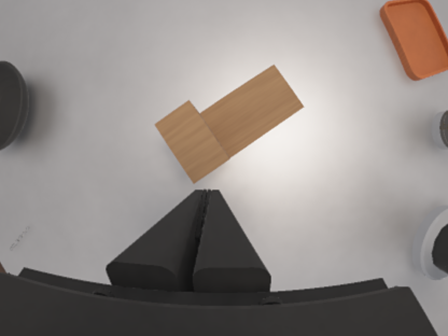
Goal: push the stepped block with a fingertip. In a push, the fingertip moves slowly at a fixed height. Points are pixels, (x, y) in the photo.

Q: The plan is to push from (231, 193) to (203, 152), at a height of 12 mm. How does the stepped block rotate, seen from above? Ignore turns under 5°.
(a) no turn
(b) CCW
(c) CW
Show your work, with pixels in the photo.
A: In the photo, it goes mostly up.
The center of mass is at (217, 131).
The push's line passes left of the center of mass.
Pushing up, left of the center of mass, turns it clockwise.
Answer: c
